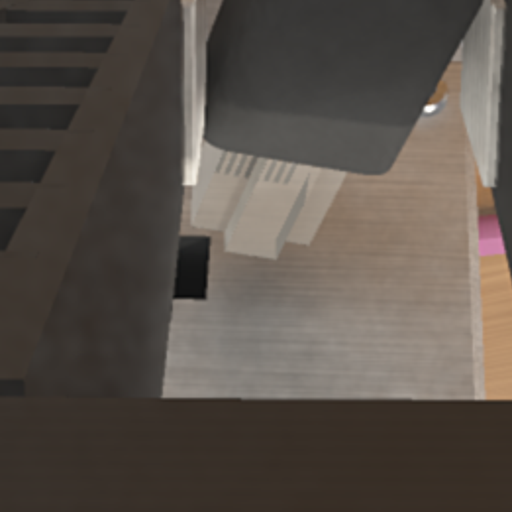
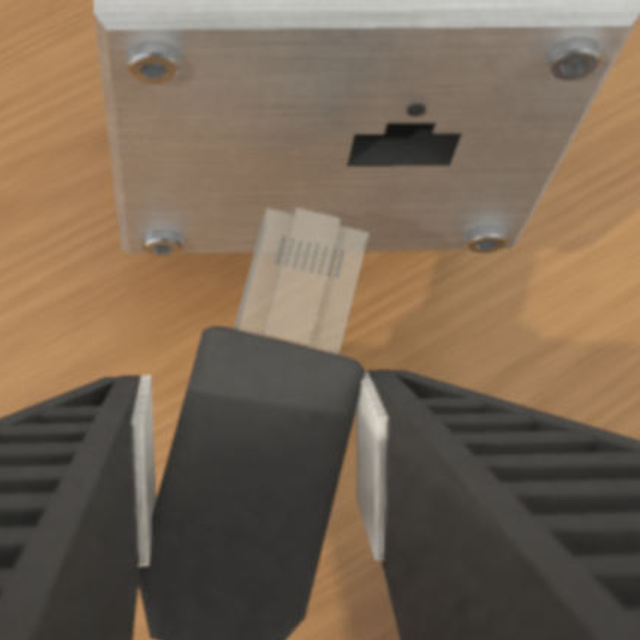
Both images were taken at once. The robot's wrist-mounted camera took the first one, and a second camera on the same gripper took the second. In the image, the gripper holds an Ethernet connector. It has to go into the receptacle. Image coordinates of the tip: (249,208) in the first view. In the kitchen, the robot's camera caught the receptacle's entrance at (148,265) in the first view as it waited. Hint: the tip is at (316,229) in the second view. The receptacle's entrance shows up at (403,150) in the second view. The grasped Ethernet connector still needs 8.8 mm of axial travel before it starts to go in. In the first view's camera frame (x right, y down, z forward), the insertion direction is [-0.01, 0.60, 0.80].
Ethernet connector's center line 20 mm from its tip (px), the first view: (311,77)
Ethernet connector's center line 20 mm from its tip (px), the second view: (272,397)
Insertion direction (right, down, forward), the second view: [-0.03, -0.94, 0.33]
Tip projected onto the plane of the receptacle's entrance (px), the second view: (312,160)
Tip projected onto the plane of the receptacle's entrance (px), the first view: (250,251)

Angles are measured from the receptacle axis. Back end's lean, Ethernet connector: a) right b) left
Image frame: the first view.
a

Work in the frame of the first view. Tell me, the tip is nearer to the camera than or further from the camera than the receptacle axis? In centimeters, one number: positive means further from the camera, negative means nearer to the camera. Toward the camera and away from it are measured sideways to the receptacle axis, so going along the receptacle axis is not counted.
0.0

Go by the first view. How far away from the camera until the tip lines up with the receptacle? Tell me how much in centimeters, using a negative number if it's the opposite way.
0.0

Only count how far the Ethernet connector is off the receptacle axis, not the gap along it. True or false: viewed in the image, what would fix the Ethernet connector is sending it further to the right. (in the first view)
False

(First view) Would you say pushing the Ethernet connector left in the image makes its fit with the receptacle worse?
No

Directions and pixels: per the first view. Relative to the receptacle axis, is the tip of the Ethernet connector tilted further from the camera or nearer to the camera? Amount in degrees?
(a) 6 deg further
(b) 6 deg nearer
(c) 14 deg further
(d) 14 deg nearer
b

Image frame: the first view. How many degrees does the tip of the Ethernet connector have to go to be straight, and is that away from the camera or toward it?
6°, away from the camera
